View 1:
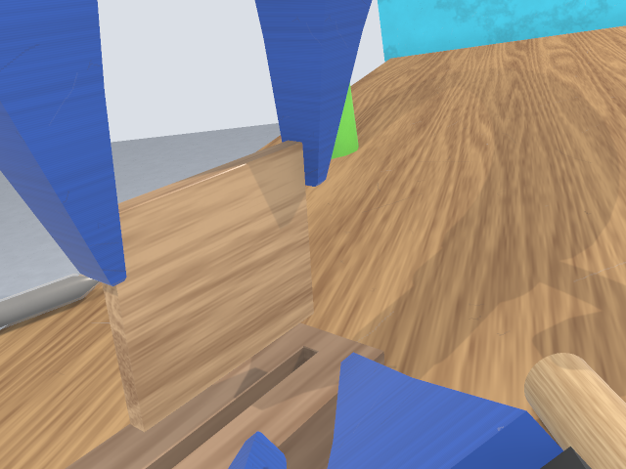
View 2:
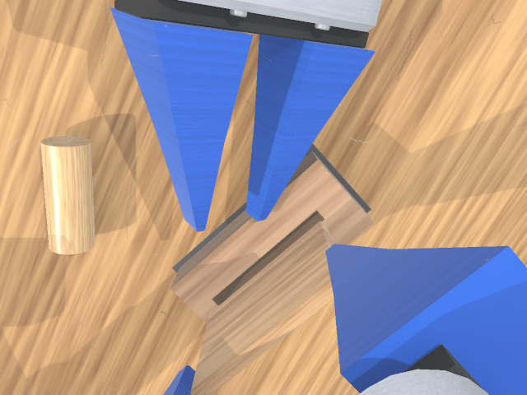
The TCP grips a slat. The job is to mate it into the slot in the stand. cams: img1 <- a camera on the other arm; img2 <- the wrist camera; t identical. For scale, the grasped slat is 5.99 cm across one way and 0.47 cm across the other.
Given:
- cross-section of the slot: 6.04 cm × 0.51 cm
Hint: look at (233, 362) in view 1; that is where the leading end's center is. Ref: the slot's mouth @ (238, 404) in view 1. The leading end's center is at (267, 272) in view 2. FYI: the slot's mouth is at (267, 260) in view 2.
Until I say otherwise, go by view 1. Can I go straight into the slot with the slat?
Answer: Yes. It's lined up and straight, so guide it straight in.
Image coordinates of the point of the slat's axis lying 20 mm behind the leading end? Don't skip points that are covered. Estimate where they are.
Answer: (224, 290)
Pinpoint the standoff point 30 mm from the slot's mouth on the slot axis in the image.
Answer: (224, 301)
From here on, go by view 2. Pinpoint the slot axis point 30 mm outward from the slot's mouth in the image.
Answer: (267, 292)
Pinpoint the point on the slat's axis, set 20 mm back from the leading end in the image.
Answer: (266, 296)
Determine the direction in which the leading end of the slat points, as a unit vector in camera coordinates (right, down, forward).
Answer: [0.01, -0.27, 0.96]
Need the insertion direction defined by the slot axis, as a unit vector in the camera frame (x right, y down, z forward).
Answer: [0.00, -0.26, 0.97]
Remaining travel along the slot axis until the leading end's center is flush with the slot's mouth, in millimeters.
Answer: 12.8 mm
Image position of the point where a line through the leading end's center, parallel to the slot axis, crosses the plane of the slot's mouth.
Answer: (266, 260)
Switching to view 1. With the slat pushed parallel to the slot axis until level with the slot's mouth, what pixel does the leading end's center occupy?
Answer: (239, 404)
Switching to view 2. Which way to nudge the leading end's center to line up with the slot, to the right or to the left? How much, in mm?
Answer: 0.1 mm right
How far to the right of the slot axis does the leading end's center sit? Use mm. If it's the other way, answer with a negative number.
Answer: -0.1
